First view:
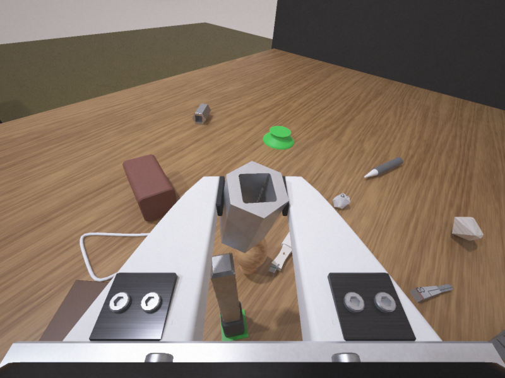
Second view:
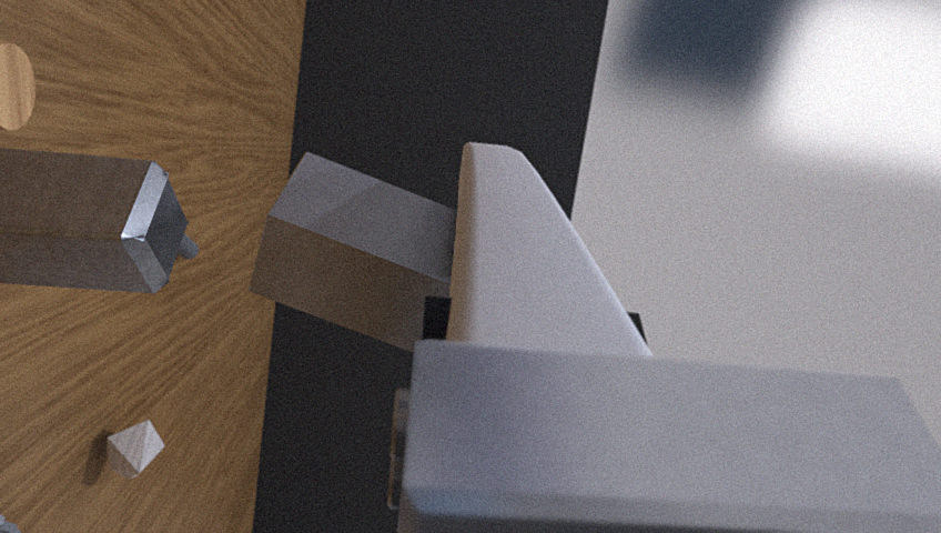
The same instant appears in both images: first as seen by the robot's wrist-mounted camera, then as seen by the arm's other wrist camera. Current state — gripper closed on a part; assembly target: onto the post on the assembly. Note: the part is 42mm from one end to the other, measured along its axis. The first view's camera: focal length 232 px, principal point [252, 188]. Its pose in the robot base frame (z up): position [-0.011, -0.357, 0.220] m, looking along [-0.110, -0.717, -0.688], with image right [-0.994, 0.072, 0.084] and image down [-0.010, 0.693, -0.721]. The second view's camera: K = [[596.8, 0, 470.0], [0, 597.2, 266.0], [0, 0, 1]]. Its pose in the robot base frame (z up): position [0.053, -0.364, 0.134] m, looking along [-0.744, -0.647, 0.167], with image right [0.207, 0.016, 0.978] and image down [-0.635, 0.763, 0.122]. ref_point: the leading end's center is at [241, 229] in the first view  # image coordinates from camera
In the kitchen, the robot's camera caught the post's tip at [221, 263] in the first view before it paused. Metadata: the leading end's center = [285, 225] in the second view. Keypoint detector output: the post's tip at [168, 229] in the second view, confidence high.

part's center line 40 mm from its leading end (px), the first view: [256, 189]
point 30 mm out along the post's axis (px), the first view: [214, 229]
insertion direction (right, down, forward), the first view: [0.00, 0.71, 0.70]
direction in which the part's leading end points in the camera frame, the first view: [-0.19, 0.53, 0.83]
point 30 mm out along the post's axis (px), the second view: [402, 247]
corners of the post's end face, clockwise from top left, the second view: [167, 170], [190, 222], [168, 285], [141, 238]
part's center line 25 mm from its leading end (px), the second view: [433, 282]
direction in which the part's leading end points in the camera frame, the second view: [-0.93, -0.36, -0.07]
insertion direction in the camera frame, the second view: [-0.99, -0.07, -0.09]
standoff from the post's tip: 11 mm
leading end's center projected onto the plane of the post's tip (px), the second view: [213, 219]
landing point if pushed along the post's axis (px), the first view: [242, 241]
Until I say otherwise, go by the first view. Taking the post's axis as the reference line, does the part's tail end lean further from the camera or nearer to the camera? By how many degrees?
nearer, 14°
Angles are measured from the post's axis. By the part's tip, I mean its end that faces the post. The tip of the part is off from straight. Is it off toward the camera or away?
away
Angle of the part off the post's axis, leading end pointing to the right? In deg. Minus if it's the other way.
-9
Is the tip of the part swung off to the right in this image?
No.
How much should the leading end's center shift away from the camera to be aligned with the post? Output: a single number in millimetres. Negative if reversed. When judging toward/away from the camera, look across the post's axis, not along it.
-12
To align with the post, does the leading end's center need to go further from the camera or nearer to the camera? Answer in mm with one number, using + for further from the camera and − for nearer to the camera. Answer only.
-12
